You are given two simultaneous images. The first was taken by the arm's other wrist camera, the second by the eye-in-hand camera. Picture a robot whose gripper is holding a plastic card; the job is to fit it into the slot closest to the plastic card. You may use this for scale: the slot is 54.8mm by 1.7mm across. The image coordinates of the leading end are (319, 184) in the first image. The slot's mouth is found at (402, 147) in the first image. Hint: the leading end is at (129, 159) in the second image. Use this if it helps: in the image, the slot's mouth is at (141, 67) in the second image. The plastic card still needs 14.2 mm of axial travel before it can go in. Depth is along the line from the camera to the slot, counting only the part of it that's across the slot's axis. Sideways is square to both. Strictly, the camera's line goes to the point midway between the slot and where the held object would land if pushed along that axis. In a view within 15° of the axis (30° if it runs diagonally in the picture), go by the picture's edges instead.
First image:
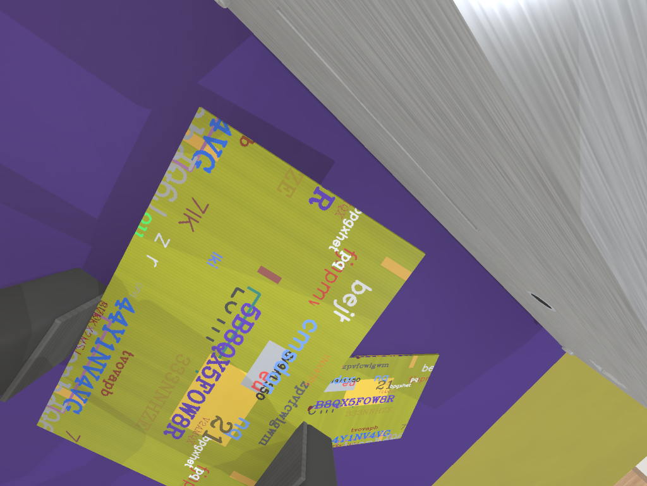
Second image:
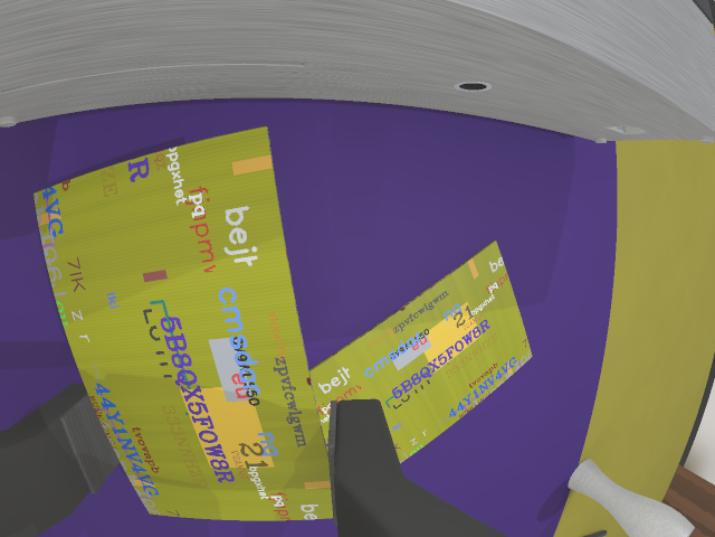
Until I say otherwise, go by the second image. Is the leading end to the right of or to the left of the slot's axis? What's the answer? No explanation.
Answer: left
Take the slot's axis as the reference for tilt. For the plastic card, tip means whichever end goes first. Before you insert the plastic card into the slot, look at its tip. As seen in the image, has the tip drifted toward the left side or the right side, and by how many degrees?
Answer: The left side, 6 degrees
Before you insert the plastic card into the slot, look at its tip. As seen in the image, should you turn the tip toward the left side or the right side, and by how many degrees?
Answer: The right side, 6 degrees
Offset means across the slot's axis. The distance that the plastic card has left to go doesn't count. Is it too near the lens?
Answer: No
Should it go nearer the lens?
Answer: Yes
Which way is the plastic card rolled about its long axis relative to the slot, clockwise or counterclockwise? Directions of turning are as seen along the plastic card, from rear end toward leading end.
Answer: counterclockwise
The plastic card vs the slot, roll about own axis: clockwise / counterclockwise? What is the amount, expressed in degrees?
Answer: counterclockwise, 19°
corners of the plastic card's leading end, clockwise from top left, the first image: (206, 110), (208, 111), (419, 249), (420, 250)
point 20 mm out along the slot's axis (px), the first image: (328, 234)
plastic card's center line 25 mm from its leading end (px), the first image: (257, 282)
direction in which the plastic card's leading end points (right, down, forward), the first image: [0.54, -0.82, -0.19]
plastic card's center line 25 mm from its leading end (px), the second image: (154, 291)
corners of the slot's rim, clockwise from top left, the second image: (1, 90), (301, 62), (299, 65), (5, 92)
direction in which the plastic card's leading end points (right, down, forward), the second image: [-0.13, -0.96, -0.24]
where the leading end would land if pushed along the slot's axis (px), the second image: (130, 86)
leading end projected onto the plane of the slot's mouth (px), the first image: (365, 127)
